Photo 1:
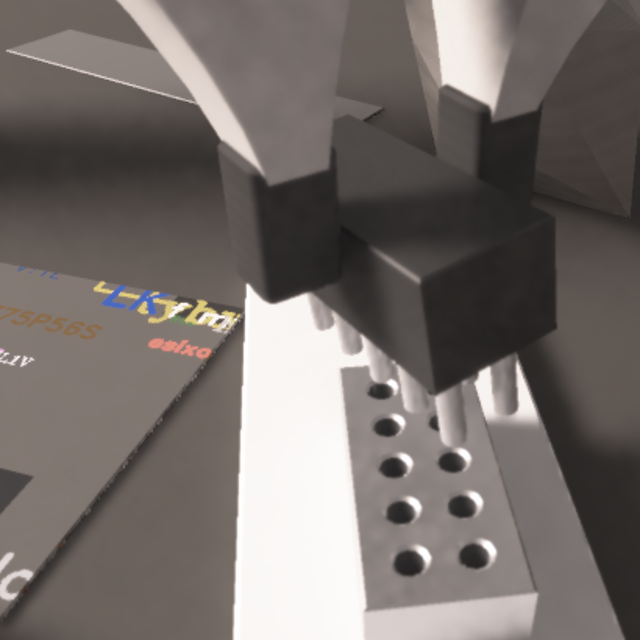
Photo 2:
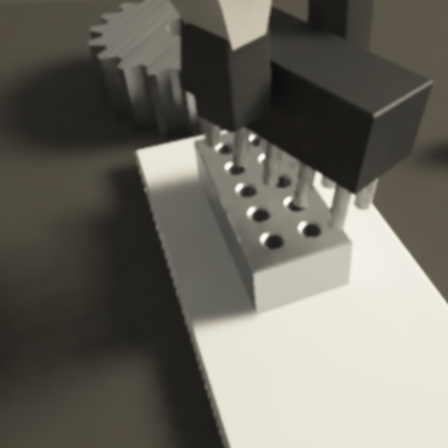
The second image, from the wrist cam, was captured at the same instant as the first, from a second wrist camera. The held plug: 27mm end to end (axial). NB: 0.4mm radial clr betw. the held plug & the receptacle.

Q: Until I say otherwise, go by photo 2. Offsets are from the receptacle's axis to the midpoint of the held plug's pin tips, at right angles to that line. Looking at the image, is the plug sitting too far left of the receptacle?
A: No
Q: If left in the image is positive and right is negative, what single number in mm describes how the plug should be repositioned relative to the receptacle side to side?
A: +4.0 mm
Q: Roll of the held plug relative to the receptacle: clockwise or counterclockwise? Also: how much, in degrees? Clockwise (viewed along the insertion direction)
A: Counterclockwise, 27°
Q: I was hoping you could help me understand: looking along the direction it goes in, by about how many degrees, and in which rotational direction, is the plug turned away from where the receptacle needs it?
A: 27° counterclockwise
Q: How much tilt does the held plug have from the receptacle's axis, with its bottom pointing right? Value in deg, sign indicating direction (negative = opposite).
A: -7
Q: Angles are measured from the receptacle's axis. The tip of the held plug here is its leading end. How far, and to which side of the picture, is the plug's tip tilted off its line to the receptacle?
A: 7° to the left
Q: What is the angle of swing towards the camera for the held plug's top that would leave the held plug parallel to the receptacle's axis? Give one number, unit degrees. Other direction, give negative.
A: 2
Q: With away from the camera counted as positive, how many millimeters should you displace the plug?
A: 8.3 mm
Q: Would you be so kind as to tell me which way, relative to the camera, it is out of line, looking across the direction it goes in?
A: Toward the camera
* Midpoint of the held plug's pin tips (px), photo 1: [407, 362]
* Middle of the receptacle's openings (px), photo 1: [423, 462]
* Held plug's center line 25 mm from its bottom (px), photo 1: [380, 195]
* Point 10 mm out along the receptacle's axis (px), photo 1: [424, 407]
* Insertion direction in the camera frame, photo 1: [-0.01, 0.77, 0.64]
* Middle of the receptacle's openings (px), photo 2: [264, 185]
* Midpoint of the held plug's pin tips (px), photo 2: [283, 172]
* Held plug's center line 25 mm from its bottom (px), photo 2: [300, 55]
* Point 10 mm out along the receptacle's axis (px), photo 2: [263, 148]
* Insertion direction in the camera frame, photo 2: [-0.01, 0.77, 0.64]
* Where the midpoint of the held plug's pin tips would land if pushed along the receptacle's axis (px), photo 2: [284, 210]
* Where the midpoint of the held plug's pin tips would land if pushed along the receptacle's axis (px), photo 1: [407, 418]
